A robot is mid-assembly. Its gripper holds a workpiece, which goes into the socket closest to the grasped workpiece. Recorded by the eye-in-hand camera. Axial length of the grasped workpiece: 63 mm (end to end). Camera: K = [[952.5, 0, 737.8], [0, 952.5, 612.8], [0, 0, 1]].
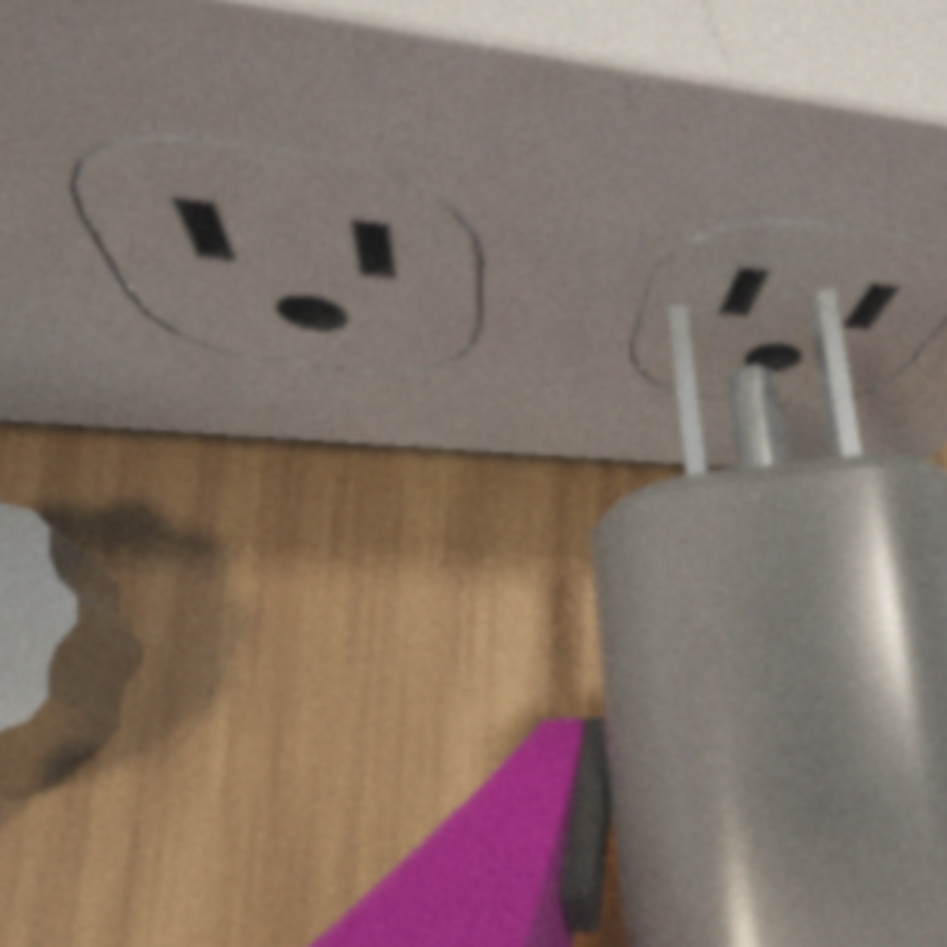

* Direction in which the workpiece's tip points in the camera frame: [-0.12, -0.96, 0.24]
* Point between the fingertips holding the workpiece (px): [806, 729]
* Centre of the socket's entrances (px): [790, 328]
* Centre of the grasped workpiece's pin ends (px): [750, 344]
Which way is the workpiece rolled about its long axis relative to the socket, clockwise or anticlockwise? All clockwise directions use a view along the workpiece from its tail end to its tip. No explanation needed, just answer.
Anticlockwise
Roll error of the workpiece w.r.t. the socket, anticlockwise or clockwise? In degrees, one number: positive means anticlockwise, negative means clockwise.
+16
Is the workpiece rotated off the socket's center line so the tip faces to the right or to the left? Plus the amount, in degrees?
Left, 4°
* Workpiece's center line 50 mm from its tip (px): [824, 897]
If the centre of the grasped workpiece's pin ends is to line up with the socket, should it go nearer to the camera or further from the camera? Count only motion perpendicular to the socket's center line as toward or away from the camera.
Further
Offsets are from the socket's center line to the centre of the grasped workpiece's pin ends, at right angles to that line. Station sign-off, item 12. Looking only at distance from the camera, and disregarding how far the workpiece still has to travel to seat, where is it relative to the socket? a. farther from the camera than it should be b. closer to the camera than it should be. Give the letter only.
b
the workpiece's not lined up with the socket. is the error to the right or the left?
to the left
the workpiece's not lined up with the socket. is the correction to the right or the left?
to the right
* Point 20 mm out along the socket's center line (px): [803, 518]
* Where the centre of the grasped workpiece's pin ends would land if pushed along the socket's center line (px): [748, 302]
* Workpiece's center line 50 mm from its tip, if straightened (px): [781, 901]
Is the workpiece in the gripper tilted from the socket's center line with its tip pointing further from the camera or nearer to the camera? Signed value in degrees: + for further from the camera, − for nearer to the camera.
0
